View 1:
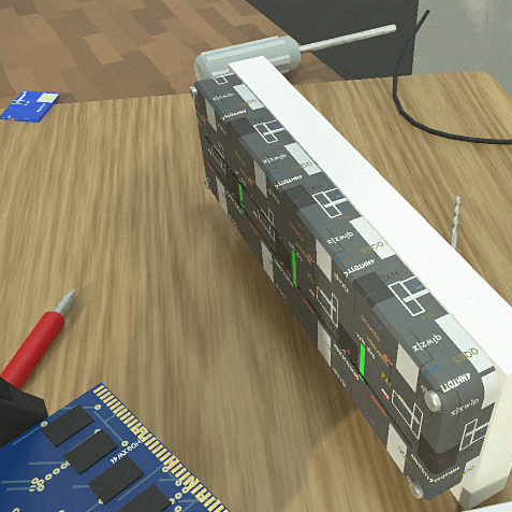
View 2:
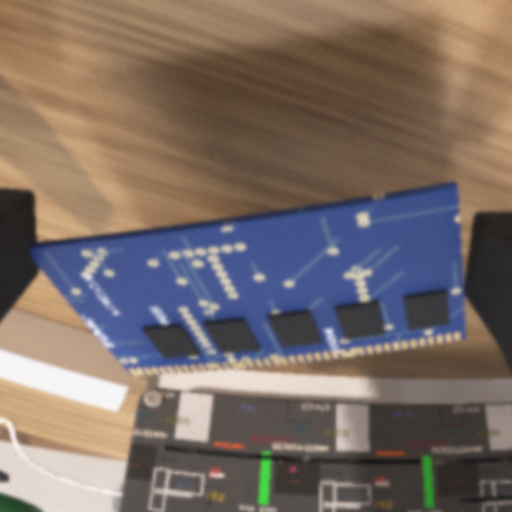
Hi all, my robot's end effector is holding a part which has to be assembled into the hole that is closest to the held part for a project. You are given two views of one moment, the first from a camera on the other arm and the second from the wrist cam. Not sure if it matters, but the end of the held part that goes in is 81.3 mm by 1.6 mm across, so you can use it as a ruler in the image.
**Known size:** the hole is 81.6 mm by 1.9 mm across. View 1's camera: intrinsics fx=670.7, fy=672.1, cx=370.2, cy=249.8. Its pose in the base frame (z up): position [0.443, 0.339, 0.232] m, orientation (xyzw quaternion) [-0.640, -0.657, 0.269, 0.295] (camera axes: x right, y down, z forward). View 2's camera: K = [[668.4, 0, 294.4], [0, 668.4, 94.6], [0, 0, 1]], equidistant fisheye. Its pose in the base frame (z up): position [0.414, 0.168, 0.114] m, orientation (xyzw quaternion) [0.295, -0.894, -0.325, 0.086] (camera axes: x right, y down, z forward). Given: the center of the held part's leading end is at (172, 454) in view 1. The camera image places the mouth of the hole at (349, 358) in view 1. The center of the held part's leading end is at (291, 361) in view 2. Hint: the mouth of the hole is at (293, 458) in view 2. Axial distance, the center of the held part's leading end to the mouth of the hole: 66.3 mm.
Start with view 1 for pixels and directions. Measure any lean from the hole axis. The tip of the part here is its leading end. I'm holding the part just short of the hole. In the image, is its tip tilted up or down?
Up
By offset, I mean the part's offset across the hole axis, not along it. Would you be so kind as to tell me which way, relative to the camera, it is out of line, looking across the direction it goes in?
Toward the camera
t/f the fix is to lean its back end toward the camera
false
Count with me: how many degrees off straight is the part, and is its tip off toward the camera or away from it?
10 degrees, away from the camera.
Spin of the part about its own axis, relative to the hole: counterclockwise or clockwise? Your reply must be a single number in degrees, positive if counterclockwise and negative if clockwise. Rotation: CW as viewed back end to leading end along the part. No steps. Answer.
3
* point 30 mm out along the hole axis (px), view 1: (271, 392)
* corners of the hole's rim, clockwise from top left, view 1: (299, 286), (410, 442), (409, 445), (299, 289)
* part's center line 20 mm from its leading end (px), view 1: (116, 498)
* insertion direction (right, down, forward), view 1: [0.85, -0.33, 0.40]
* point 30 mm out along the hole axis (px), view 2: (301, 424)
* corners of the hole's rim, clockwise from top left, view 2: (169, 445), (415, 459), (416, 464), (169, 450)
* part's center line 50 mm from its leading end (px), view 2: (228, 233)
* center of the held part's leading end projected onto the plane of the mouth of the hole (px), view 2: (277, 454)
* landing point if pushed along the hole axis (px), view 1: (356, 370)
